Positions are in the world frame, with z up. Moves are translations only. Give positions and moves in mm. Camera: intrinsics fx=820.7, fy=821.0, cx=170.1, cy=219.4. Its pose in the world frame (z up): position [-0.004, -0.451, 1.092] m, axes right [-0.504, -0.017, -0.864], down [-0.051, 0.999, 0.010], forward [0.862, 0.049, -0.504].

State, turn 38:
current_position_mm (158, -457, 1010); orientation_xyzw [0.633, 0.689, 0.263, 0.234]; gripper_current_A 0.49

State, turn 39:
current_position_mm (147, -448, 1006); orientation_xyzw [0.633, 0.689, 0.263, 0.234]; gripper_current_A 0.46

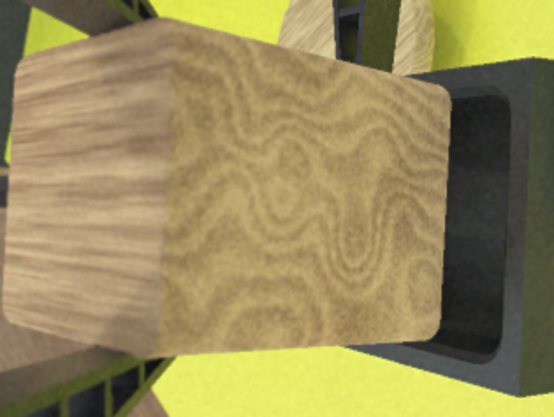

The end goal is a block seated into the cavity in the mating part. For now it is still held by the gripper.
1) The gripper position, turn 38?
(158, -457, 1010)
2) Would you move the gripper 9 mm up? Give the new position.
(147, -448, 1015)
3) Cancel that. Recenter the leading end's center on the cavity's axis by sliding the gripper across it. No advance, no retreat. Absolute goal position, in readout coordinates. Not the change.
(141, -446, 1006)
